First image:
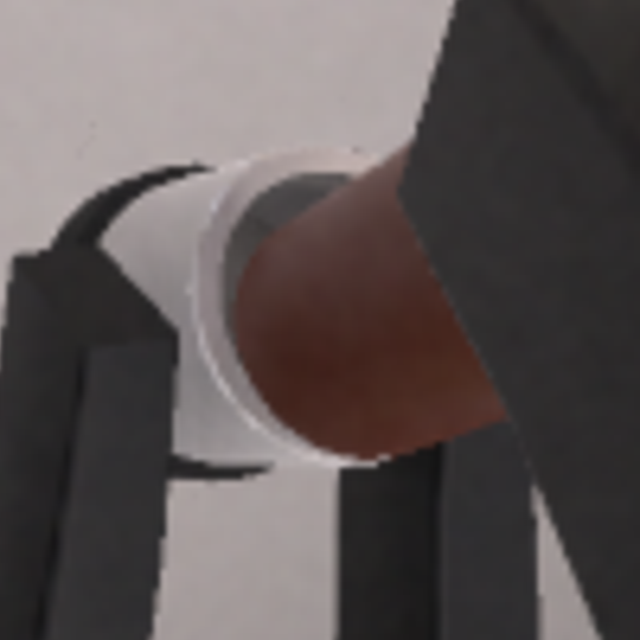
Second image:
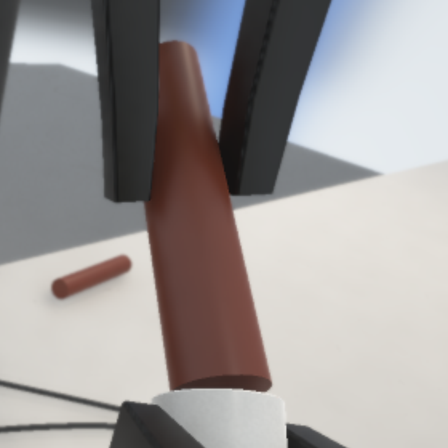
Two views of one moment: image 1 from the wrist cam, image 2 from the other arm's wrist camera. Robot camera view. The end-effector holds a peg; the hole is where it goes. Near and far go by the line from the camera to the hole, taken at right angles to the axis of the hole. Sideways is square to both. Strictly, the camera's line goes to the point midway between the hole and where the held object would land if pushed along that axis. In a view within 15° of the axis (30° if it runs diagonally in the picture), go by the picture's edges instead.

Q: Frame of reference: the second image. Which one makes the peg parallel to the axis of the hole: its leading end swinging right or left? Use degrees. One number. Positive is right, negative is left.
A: -7
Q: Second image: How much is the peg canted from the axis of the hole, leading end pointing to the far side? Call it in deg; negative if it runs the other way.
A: -6
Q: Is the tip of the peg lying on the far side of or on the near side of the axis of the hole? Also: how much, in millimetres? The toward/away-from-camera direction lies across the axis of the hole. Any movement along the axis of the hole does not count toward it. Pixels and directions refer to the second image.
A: 2.5 mm to the near side
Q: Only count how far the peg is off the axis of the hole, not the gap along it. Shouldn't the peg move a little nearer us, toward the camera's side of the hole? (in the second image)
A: No
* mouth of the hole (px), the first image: (337, 299)
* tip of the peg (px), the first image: (349, 333)
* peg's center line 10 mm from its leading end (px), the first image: (404, 306)
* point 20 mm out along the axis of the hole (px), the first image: (475, 279)
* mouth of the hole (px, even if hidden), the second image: (213, 400)
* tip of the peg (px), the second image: (219, 390)
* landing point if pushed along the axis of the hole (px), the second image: (219, 398)
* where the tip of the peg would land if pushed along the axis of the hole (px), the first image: (339, 335)
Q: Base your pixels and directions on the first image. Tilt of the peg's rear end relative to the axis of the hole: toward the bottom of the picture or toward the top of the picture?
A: up
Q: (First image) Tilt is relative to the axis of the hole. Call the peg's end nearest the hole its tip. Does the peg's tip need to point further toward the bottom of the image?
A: No
